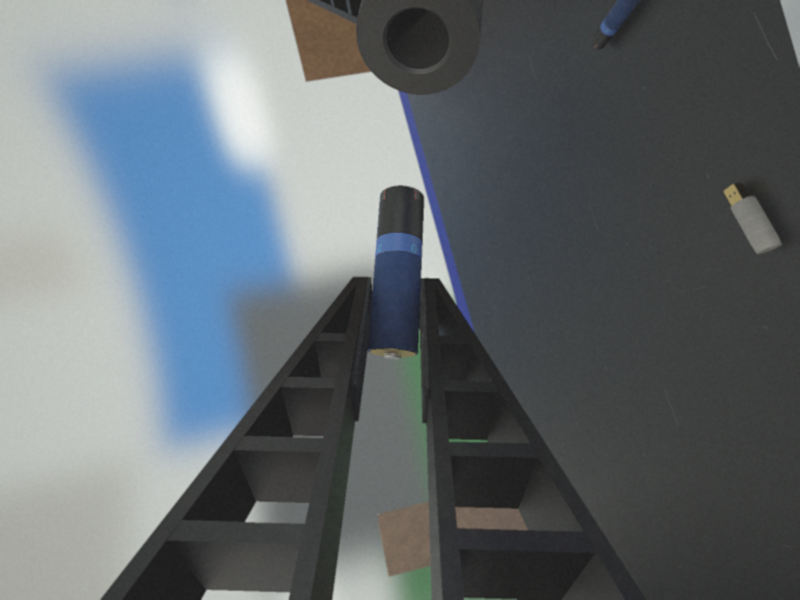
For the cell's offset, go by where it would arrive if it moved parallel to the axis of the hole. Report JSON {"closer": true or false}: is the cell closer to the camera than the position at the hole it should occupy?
{"closer": false}

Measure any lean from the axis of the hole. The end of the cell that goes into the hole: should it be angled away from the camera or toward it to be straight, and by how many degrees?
Away from the camera, 3°

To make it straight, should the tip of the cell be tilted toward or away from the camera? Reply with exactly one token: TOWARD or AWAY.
AWAY

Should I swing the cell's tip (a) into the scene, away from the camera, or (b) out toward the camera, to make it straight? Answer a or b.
a

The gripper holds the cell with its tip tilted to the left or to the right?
The tip is tilted to the left.
